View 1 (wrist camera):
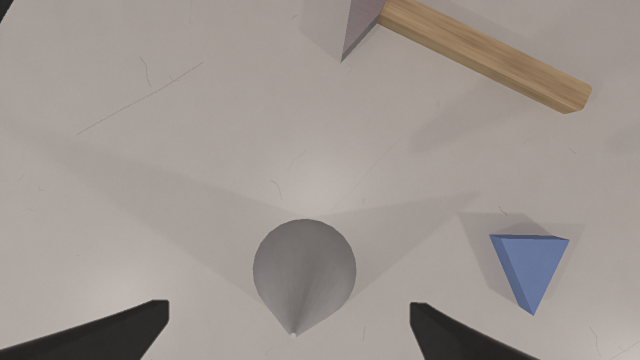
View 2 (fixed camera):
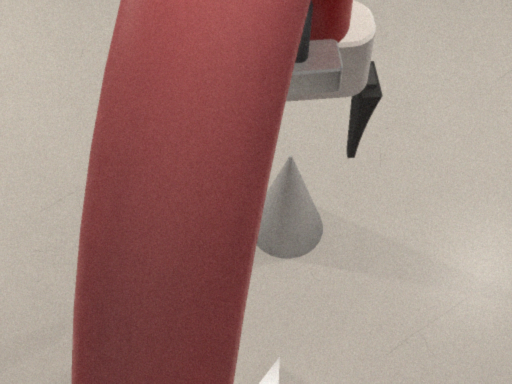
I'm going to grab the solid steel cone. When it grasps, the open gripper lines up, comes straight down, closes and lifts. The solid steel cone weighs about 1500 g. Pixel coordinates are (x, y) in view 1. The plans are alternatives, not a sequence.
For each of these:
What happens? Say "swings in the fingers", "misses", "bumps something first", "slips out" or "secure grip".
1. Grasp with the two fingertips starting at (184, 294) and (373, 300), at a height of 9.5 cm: slips out
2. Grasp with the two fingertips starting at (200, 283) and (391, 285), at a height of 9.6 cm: misses
